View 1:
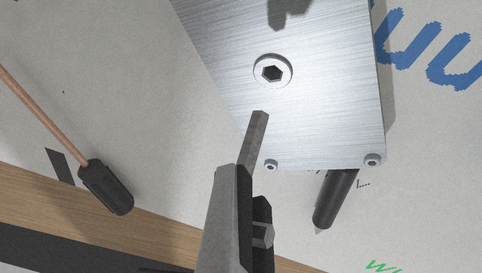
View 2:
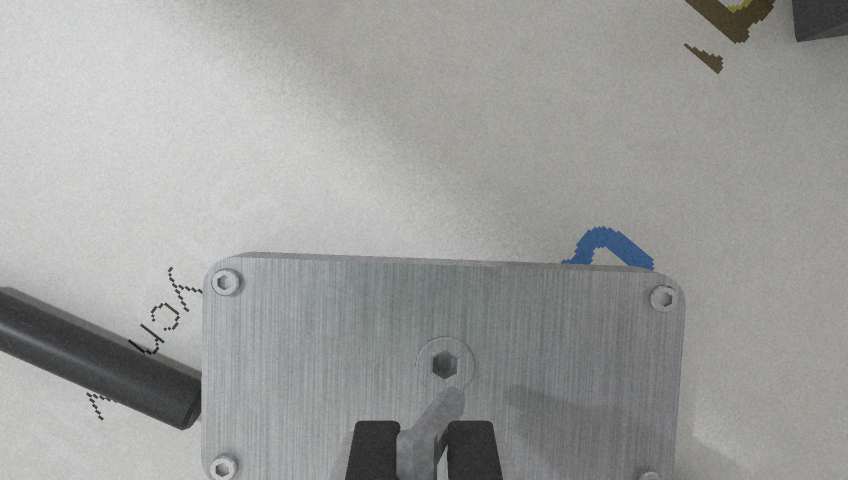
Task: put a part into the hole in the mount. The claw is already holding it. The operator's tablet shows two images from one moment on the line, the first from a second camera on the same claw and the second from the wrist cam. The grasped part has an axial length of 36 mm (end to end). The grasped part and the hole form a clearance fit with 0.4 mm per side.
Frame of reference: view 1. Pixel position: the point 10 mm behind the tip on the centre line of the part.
(251, 144)

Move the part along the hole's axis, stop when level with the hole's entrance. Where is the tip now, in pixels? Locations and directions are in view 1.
(272, 72)

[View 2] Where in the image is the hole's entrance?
(445, 366)

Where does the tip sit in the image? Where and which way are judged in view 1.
(260, 114)

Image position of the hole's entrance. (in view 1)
(272, 74)

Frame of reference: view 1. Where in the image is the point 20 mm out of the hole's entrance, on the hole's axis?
(259, 117)

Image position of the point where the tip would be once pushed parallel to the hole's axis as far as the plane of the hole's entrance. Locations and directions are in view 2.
(447, 368)

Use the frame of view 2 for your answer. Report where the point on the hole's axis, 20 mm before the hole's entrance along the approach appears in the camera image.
(449, 398)

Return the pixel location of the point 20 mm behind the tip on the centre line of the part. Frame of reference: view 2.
(434, 428)

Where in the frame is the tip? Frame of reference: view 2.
(452, 400)

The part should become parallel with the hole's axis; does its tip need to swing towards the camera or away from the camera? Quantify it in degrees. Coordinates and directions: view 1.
13.5° away

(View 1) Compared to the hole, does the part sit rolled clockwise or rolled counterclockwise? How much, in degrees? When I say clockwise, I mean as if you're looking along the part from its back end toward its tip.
2.2° counterclockwise

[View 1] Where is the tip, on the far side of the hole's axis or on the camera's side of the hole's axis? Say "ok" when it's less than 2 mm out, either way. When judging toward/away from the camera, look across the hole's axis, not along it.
ok

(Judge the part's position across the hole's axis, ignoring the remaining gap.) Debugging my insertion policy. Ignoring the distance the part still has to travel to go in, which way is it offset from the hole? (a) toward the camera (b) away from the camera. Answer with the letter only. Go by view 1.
a

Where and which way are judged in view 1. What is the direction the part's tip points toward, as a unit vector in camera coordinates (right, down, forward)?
[0.28, -0.86, 0.43]

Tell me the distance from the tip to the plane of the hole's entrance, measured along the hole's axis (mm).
19.5

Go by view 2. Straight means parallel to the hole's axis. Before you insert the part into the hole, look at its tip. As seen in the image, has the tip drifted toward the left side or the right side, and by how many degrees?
The right side, 9.7 degrees
